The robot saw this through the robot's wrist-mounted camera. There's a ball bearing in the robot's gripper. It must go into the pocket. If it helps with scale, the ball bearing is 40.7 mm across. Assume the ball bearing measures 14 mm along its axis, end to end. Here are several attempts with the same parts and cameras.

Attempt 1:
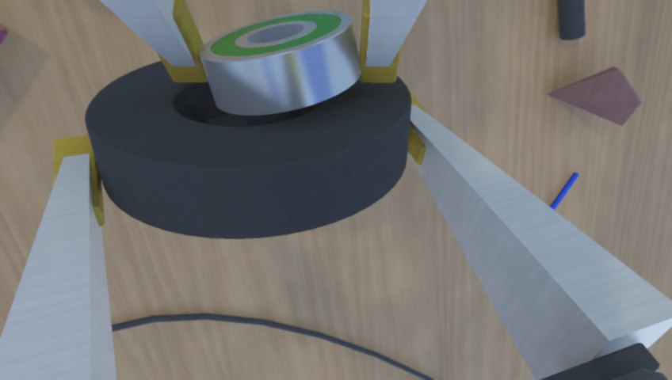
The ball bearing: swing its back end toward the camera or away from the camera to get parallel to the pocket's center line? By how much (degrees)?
toward, 2°
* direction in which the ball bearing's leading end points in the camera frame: [0.18, 0.84, 0.52]
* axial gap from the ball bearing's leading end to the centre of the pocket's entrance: 3.8 mm

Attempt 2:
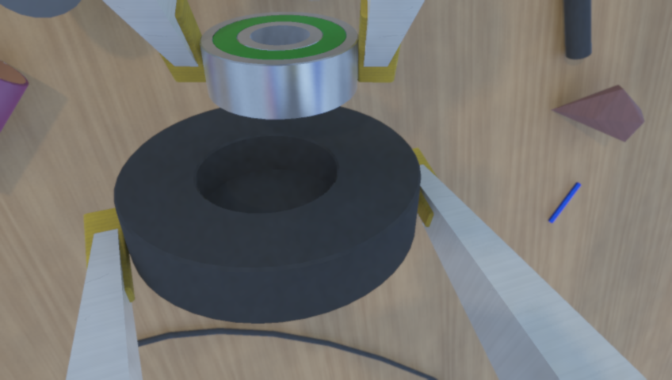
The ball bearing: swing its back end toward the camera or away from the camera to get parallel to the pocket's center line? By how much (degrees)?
0°
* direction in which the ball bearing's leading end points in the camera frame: [0.00, 0.81, 0.58]
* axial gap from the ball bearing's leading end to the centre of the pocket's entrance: 24.7 mm

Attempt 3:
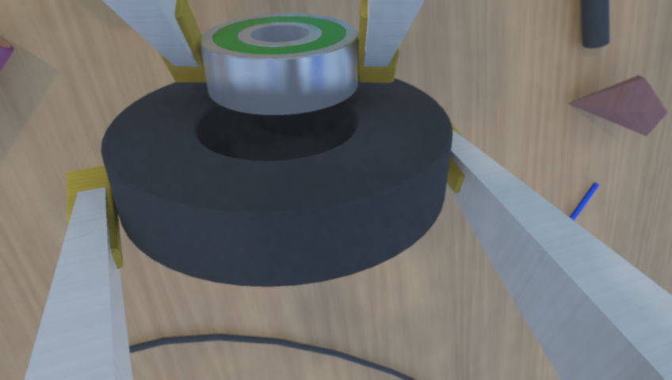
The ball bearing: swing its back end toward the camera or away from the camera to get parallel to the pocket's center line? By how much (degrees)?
away, 1°
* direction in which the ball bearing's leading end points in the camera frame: [0.01, 0.84, 0.54]
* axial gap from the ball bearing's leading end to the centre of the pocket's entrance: 5.7 mm

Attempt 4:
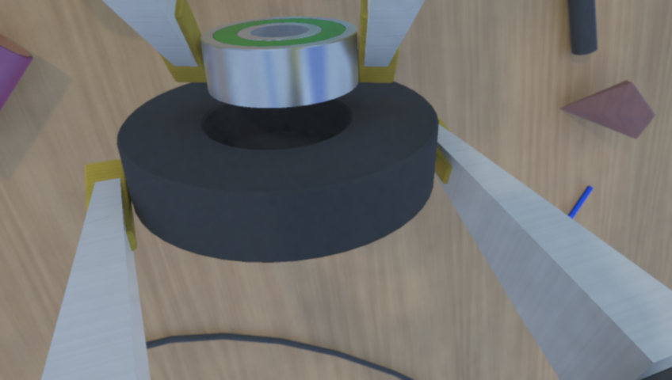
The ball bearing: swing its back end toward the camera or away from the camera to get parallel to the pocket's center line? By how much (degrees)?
toward, 2°
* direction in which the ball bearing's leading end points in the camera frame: [0.03, 0.88, 0.48]
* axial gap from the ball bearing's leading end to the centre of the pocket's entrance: 9.9 mm
